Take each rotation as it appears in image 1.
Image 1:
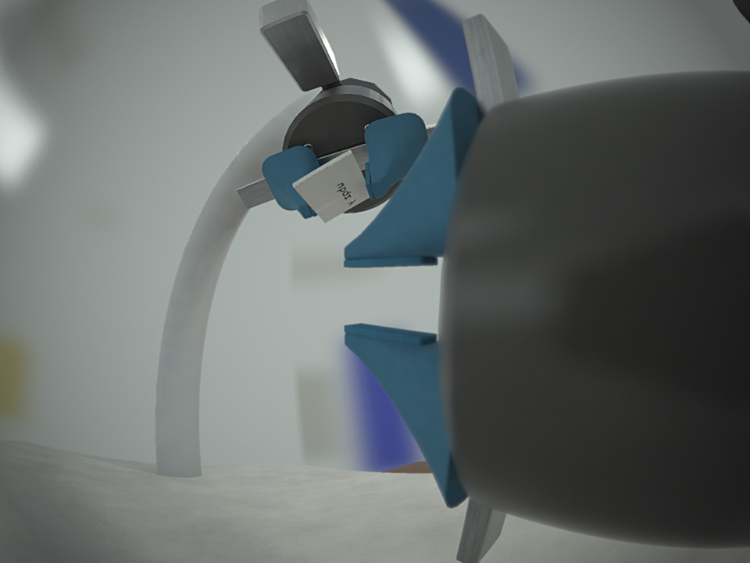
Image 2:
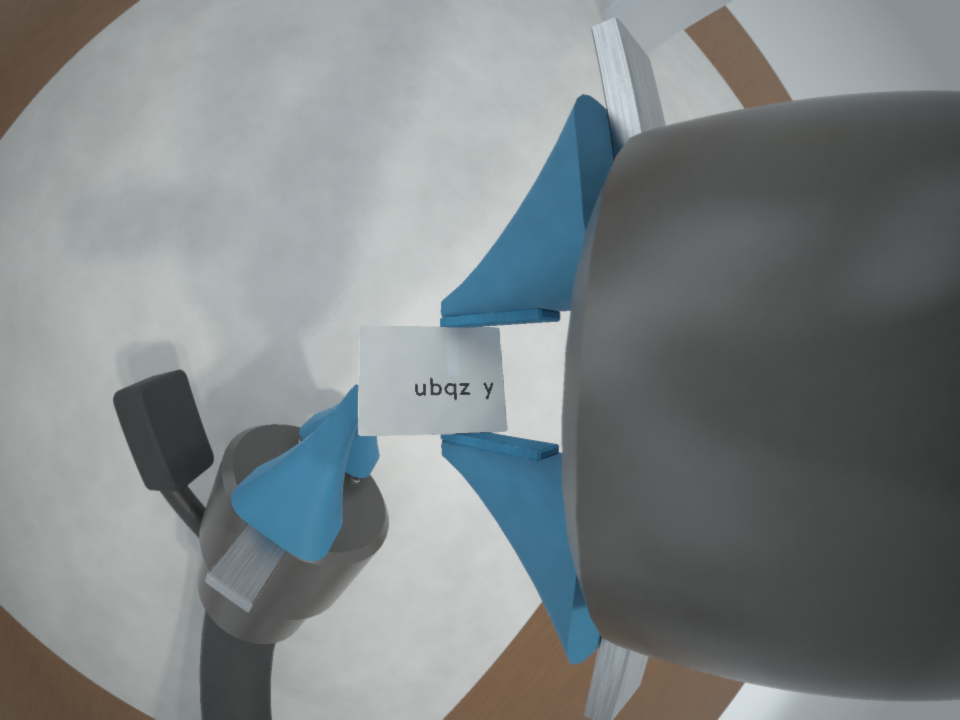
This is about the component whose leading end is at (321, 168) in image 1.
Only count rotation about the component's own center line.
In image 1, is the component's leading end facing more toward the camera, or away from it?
Toward
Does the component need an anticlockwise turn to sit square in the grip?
No
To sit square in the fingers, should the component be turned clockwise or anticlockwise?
Clockwise
